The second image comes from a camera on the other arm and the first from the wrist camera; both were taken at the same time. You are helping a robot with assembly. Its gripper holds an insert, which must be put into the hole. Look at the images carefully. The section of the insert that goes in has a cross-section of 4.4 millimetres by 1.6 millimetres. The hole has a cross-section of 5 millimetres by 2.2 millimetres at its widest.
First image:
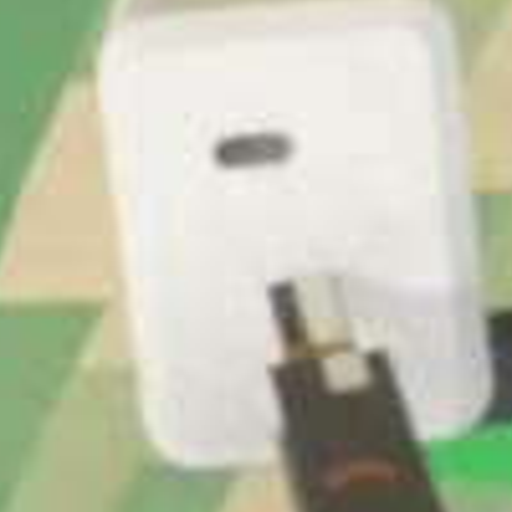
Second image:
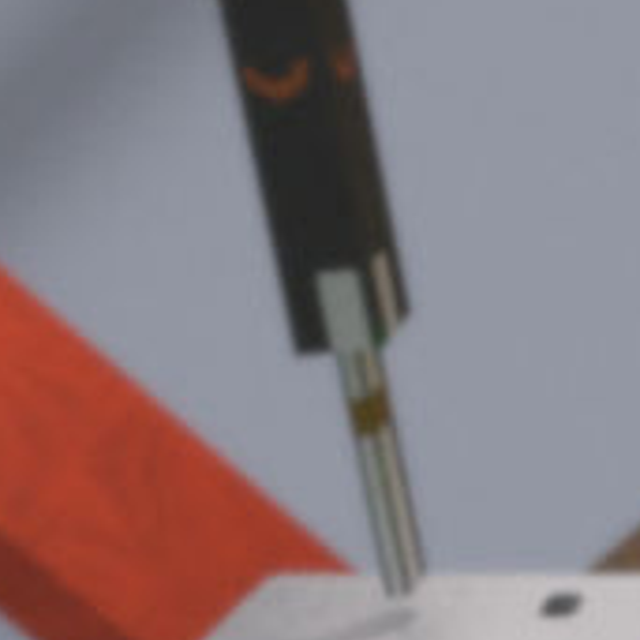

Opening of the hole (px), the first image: (253, 150)
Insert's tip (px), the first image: (299, 289)
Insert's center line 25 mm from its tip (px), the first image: (355, 475)
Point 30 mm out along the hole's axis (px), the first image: (240, 306)
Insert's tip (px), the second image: (406, 584)
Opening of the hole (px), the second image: (561, 605)
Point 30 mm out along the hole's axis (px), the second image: (541, 77)
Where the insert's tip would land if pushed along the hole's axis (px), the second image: (408, 613)
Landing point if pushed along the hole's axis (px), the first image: (299, 280)
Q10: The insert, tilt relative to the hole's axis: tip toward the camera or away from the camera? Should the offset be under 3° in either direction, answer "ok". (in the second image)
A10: Away
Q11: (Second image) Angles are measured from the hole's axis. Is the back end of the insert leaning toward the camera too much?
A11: Yes
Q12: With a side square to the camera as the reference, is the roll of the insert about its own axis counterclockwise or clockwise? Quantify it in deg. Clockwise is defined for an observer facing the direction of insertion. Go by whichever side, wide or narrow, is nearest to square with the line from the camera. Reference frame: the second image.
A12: Clockwise, 17°
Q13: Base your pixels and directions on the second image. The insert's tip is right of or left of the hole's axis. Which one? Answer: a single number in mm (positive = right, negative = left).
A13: -9
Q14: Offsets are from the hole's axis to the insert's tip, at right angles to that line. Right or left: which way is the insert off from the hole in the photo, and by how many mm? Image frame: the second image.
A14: Left, 9 mm
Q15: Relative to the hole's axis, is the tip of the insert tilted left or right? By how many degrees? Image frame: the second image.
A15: Right, 8°
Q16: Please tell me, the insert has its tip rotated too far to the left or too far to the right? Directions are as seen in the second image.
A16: Too far to the right.
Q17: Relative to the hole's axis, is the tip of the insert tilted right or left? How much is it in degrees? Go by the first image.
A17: Left, 8°
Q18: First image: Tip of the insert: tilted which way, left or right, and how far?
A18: 8° to the left
